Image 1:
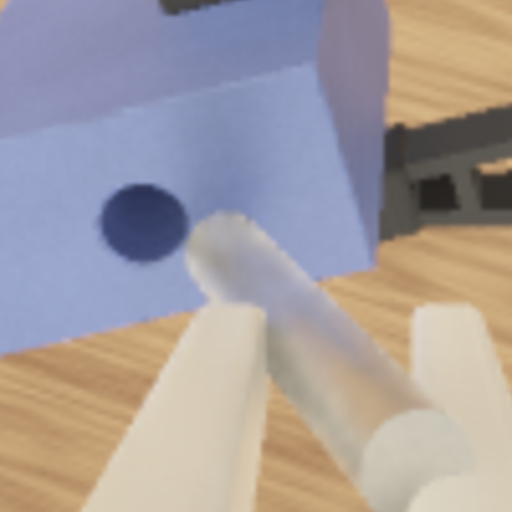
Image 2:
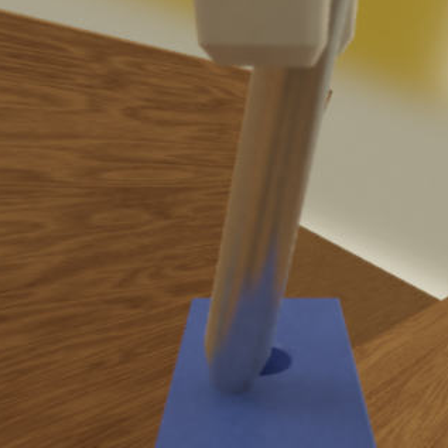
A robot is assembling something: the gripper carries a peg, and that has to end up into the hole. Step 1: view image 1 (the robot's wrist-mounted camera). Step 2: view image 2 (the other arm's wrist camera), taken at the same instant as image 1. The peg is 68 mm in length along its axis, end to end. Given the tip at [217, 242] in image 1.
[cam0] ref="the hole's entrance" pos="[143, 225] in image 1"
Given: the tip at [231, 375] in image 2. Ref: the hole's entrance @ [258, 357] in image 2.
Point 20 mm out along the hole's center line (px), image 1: [109, 334]
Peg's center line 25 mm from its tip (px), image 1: [272, 305]
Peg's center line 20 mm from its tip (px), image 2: [261, 224]
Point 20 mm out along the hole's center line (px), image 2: [258, 189]
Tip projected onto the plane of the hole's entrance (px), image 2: [231, 384]
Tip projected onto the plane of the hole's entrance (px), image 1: [218, 237]
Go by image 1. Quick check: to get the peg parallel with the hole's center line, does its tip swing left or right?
Right
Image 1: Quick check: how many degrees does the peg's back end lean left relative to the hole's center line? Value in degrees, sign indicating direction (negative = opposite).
-12.0
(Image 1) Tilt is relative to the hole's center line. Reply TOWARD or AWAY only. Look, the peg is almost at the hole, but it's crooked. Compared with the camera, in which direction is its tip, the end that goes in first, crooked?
AWAY
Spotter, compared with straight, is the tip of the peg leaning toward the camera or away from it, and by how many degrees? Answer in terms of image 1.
Away from the camera, 18.6°
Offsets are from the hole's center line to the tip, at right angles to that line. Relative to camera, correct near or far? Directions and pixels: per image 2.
Far
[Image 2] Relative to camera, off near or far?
Near
